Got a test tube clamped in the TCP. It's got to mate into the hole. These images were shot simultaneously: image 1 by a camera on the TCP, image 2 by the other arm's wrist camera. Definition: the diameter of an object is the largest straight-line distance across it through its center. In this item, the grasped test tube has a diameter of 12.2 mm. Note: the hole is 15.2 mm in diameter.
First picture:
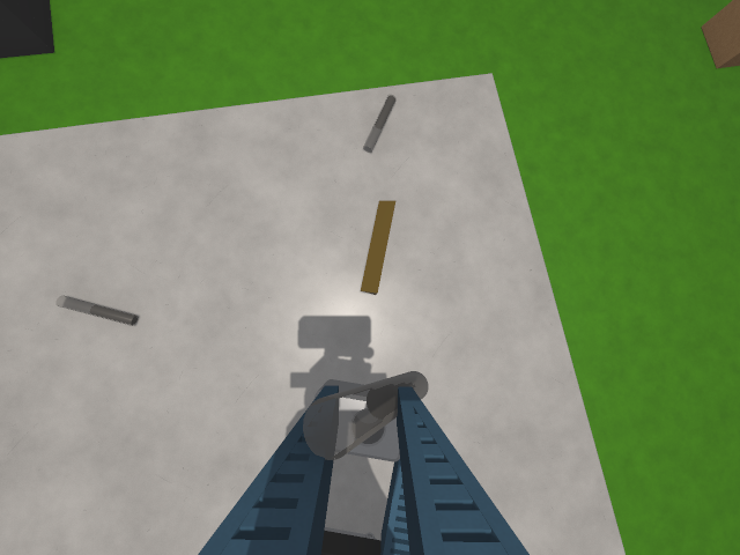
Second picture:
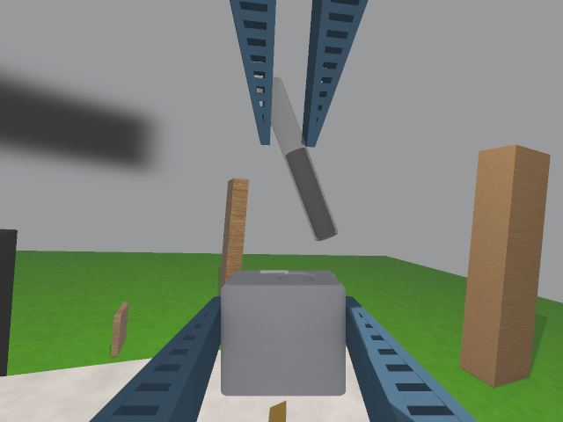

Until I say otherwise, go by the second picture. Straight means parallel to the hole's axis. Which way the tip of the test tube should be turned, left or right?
It should be turned to the left.
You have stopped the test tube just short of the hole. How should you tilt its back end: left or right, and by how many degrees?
Right, 20°
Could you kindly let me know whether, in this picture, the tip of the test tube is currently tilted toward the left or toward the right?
The tip is tilted toward the right.
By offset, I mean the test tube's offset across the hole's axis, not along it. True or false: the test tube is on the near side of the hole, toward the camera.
False
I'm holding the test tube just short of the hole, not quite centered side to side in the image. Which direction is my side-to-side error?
Rightward.
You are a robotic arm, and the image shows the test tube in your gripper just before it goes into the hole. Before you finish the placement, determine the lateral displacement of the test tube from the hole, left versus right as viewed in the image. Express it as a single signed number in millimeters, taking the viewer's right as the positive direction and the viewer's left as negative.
+13.6 mm
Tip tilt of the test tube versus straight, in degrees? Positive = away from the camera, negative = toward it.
+4°
